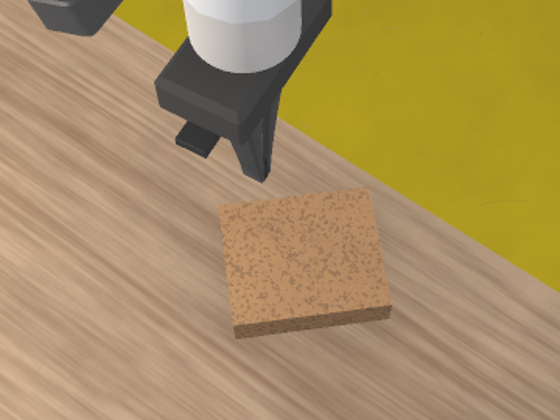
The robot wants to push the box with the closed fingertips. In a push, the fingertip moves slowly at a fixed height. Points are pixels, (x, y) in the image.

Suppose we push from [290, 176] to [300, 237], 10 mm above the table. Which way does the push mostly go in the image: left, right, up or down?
down

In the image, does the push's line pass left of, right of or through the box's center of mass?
Through it

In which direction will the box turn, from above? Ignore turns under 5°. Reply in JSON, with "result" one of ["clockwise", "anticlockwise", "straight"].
{"result": "straight"}
